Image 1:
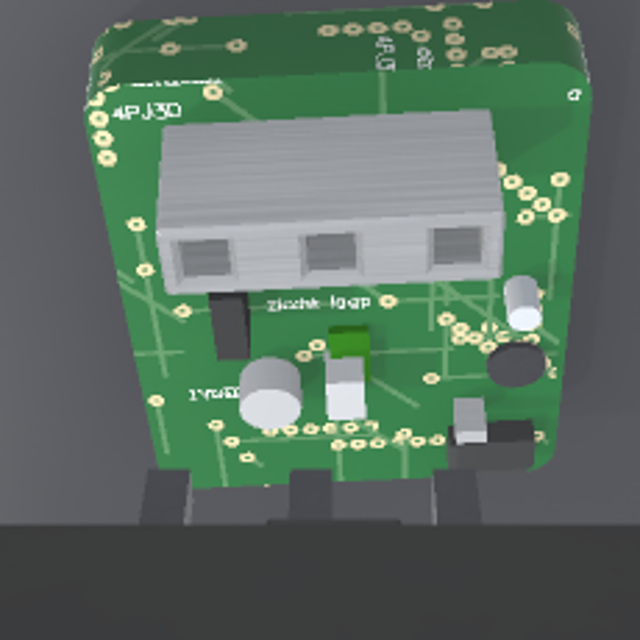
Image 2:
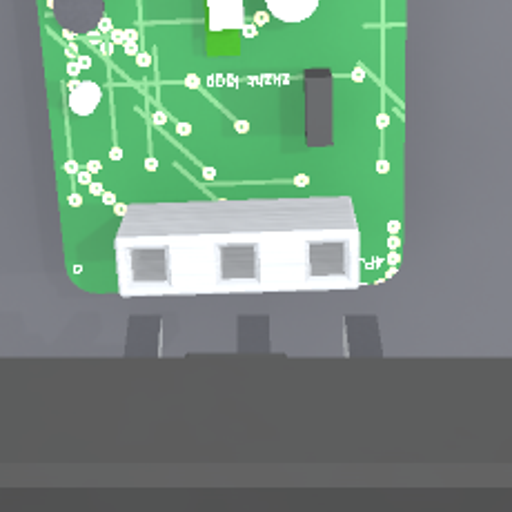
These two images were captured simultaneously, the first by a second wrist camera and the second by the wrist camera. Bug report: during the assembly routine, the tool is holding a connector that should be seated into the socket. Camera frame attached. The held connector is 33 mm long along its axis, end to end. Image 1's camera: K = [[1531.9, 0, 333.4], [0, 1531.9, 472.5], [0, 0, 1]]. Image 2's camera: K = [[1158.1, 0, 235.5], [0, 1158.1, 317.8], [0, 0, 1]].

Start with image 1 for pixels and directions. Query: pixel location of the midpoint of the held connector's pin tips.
[311, 485]
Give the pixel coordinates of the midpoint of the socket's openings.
[331, 257]
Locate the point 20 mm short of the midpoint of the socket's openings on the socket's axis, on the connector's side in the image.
[336, 417]
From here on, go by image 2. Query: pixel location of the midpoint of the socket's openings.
[237, 264]
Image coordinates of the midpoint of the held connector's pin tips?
[252, 327]
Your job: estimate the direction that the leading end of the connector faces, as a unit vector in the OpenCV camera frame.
[0.00, -0.60, 0.80]
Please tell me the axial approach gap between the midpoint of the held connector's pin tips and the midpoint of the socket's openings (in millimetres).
26.0
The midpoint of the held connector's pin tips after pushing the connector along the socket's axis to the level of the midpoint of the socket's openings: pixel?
[254, 251]
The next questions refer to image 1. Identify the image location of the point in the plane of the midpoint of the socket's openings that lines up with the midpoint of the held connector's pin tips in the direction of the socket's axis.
[308, 271]
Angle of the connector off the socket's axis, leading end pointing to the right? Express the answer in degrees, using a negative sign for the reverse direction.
1.1
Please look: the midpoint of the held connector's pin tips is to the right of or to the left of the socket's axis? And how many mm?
2.3 mm left
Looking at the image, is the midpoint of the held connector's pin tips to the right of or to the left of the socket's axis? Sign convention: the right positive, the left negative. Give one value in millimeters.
-2.3
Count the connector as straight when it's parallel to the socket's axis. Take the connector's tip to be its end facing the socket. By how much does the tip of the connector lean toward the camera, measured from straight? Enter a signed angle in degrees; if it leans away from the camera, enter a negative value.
-14.3°
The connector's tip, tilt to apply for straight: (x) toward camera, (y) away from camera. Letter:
x
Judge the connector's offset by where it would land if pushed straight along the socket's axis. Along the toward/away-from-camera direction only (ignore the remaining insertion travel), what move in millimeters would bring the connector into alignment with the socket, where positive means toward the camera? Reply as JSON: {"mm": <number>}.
{"mm": 1.9}
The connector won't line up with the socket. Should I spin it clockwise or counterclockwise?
Spin it 2.7° counterclockwise.
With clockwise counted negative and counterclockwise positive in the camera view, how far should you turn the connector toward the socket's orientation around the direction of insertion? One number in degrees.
+2.7°
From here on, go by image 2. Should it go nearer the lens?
No
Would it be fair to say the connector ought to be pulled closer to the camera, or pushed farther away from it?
pushed
